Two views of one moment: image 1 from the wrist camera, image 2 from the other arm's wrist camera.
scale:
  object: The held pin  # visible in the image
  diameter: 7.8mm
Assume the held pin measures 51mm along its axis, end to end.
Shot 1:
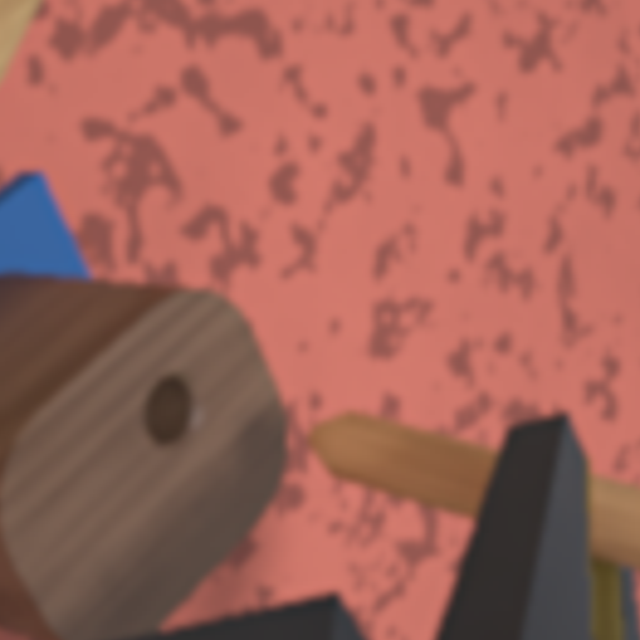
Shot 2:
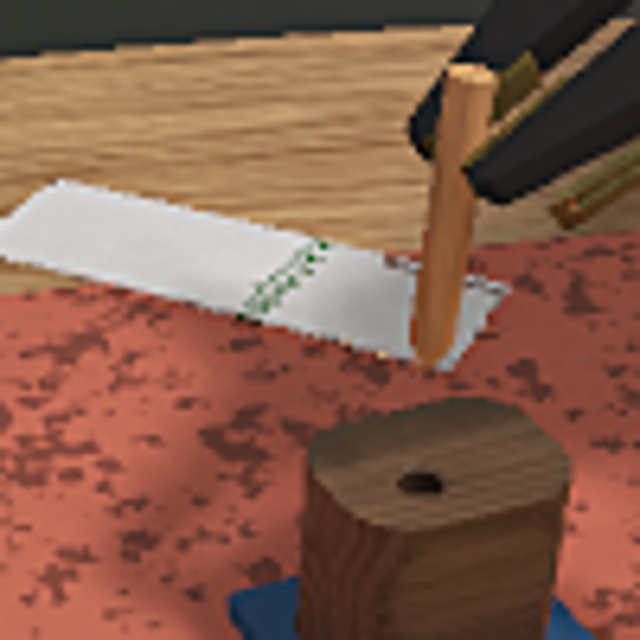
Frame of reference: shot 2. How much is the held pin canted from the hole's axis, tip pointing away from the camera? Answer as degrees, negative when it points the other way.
-4
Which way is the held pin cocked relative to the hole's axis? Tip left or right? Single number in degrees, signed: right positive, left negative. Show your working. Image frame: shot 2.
Tip at [427, 364]
50 mm back along its center line: [471, 78]
If it were straight, that would be at [449, 83]
The difference has a component of 21.0 px right
At about 6.55 px/mm, that's 21.0 / 6.55 = 3.2 mm
Its rear end leans asin(3.2 / 50) = 4° that way, so its tip points left
Answer: -4
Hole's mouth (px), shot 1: [174, 411]
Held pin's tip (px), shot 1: [318, 437]
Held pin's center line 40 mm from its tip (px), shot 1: [602, 517]
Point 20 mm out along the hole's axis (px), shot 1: [294, 431]
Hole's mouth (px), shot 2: [421, 480]
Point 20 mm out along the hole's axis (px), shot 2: [430, 381]
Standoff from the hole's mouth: 22.9 mm
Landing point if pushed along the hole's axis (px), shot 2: [416, 479]
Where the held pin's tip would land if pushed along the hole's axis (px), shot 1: [178, 413]
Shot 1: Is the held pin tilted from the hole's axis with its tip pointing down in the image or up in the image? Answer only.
Up
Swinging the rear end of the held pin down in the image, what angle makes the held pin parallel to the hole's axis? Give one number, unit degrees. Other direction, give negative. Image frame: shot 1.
-4
